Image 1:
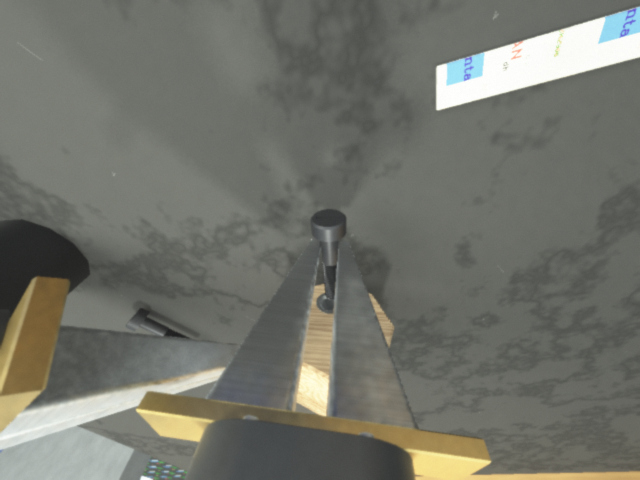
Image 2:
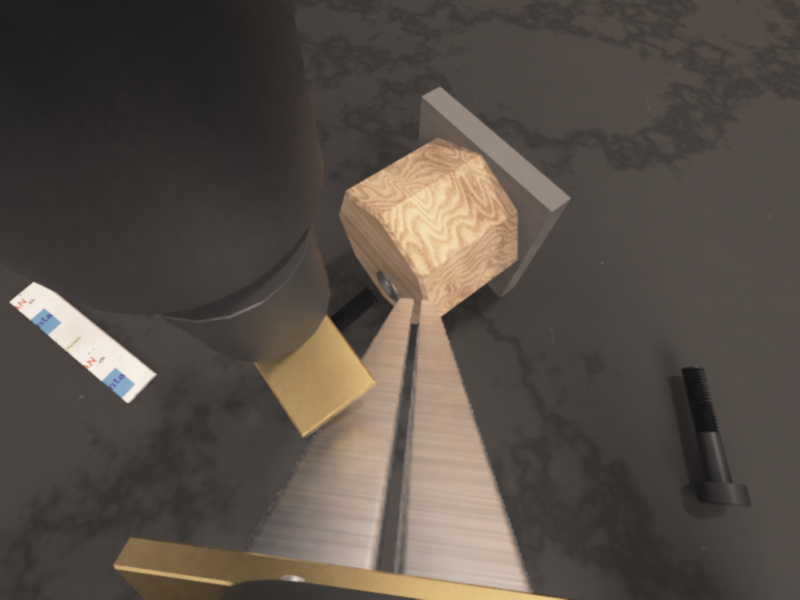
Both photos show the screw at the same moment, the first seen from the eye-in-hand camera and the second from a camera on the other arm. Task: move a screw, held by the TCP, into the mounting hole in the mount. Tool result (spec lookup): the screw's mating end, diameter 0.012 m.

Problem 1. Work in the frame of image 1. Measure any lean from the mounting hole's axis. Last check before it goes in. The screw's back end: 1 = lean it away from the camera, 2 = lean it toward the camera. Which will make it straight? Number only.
1
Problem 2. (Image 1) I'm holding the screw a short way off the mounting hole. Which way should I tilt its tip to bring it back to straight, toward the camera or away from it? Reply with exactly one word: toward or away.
toward
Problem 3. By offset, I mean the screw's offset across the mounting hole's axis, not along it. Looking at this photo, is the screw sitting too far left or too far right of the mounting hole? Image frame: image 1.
It's sitting too far right.
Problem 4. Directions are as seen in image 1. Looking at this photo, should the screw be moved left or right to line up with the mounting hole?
It should be moved left.
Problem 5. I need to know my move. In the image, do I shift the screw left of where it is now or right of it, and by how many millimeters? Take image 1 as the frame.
Left of it, 1.5 mm
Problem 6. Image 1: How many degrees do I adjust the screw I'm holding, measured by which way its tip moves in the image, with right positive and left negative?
-7°
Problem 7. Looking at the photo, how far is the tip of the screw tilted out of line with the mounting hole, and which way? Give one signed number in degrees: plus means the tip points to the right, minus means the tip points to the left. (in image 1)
7°
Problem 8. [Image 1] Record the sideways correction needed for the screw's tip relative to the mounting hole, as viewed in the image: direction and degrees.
Left, 7°
